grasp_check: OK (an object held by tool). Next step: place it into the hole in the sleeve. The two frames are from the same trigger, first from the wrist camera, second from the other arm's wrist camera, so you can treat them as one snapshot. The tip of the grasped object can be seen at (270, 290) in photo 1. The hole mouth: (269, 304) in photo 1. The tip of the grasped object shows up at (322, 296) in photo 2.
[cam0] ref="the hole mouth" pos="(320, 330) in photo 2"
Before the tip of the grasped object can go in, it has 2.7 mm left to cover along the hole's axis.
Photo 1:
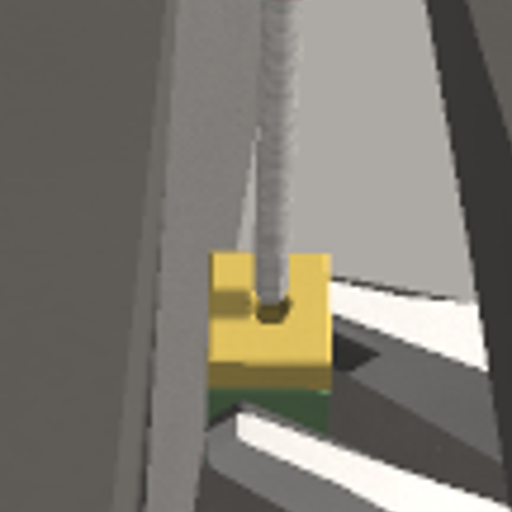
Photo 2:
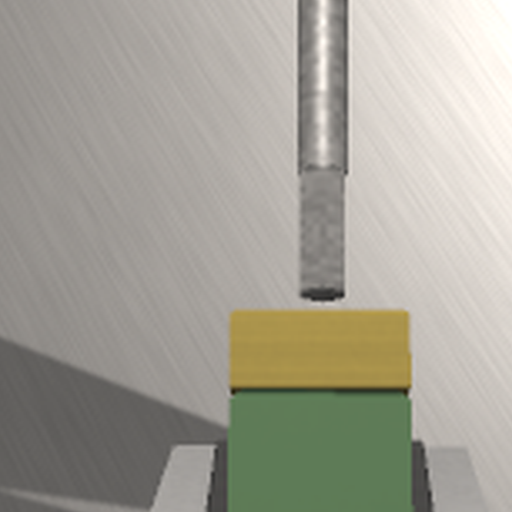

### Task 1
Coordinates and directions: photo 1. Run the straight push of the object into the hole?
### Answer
Yes. It's lined up and straight, so push it straight in.
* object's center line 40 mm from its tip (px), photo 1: (279, 68)
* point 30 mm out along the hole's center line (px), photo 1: (275, 146)
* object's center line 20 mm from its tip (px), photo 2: (322, 54)
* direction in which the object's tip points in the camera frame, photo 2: [0.00, 0.98, -0.21]
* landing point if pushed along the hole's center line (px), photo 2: (322, 330)
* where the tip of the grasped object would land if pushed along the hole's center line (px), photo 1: (270, 303)
